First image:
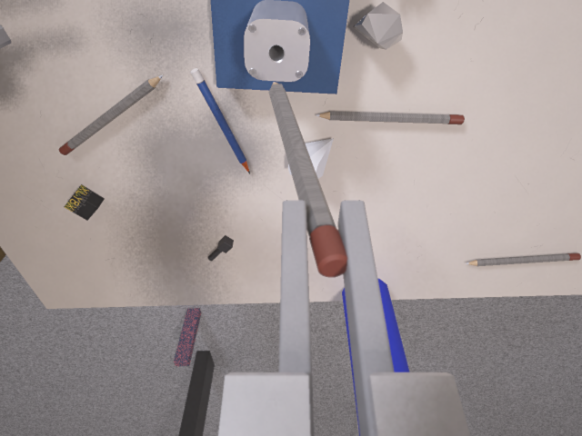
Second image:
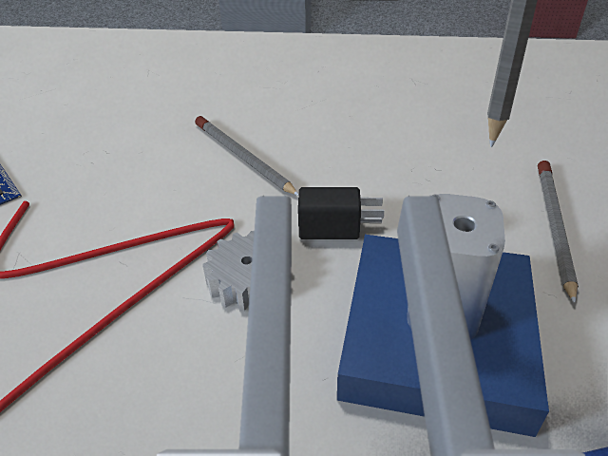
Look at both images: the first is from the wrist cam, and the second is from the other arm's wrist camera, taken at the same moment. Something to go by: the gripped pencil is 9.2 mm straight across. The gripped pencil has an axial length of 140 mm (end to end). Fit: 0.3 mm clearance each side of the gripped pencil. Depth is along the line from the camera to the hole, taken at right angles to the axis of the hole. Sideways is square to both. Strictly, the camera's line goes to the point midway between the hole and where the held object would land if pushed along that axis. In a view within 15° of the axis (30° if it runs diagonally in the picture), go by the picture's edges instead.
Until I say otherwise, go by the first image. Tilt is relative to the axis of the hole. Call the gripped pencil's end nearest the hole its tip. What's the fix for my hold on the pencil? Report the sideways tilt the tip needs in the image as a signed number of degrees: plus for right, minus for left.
9°
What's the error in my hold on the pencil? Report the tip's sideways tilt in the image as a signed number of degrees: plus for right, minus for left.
-9°
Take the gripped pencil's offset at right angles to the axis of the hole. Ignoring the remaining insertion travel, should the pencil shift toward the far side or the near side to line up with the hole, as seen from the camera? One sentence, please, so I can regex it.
It should shift toward the near side.
